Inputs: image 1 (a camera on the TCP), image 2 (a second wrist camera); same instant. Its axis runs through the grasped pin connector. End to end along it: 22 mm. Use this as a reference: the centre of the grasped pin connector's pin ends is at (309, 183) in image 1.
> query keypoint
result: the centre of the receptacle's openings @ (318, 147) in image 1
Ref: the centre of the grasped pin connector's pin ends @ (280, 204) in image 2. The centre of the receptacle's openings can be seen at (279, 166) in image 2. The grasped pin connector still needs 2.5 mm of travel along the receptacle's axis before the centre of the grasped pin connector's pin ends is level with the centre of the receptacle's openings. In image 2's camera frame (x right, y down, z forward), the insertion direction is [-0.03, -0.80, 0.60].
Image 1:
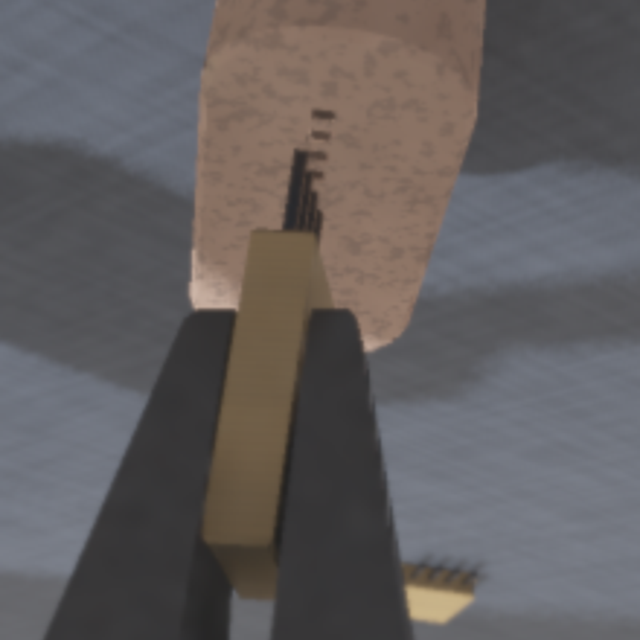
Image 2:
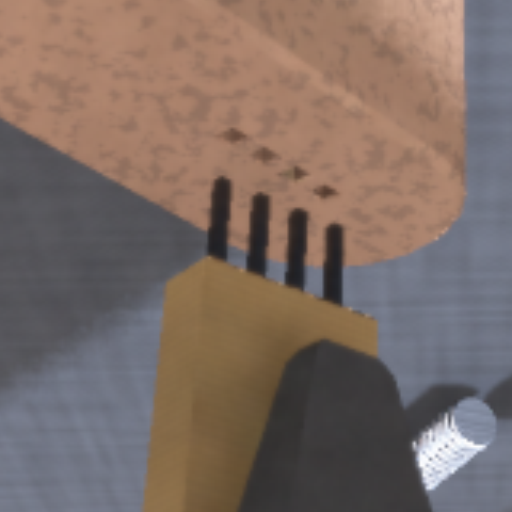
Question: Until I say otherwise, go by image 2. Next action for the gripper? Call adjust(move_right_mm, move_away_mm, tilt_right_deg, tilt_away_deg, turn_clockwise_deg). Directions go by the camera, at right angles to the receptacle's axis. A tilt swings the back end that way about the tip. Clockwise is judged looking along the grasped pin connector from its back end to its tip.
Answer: adjust(-0.2, 0.1, 0, 0, 11)
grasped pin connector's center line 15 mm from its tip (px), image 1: (273, 431)
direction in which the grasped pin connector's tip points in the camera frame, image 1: [0.07, -0.82, 0.57]
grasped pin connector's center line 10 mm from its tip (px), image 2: (269, 374)
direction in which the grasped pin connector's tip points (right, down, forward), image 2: [-0.03, -0.80, 0.60]
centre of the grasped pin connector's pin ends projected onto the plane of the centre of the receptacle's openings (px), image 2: (282, 165)
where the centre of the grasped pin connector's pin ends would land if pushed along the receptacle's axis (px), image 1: (315, 146)
